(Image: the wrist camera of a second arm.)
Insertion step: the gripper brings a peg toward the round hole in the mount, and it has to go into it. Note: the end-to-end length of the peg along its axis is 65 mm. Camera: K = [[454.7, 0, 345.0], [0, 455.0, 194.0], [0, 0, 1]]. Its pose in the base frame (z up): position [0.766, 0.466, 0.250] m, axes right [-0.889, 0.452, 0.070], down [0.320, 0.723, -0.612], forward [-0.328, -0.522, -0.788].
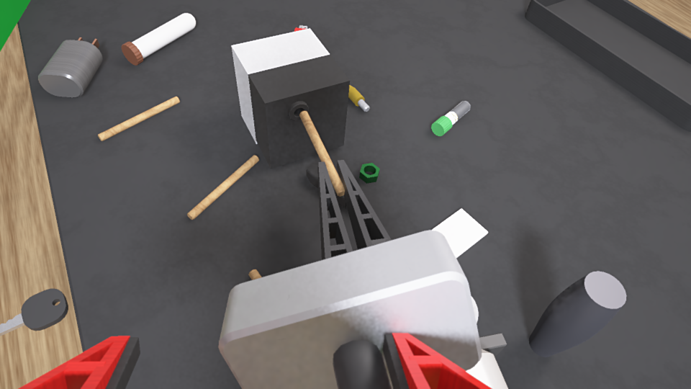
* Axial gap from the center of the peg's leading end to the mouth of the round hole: 2.1 mm

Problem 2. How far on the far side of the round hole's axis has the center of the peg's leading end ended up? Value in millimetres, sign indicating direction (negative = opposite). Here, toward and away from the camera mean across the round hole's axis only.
+0.7
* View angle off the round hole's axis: 47 deg
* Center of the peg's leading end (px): (303, 113)
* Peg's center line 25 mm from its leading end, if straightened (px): (319, 139)

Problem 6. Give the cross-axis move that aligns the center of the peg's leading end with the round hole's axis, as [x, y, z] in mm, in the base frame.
[1.9, 0.0, 0.0]

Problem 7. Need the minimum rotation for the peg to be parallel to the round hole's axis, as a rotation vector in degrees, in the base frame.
[4, 0, 4]
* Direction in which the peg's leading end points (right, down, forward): [-0.39, -0.79, 0.49]
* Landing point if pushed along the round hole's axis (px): (302, 111)
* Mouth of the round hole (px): (299, 112)

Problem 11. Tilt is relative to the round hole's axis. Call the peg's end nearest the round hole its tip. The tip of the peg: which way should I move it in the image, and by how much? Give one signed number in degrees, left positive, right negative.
5°

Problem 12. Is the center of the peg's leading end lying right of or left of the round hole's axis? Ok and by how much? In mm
1.8 mm right

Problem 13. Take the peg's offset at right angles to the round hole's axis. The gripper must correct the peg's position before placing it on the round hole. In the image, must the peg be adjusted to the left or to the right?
To the left

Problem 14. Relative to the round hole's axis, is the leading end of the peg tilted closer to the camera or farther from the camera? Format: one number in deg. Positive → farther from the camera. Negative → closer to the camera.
-2
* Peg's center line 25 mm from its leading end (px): (317, 142)
